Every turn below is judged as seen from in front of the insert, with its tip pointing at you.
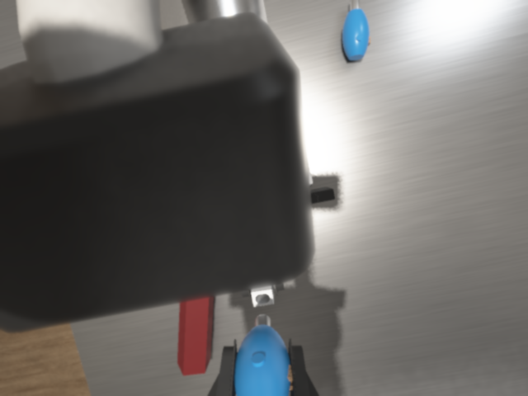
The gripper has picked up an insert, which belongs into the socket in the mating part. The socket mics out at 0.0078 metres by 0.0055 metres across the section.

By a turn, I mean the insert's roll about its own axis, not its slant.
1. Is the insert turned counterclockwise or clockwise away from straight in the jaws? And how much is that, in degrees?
clockwise, 9°
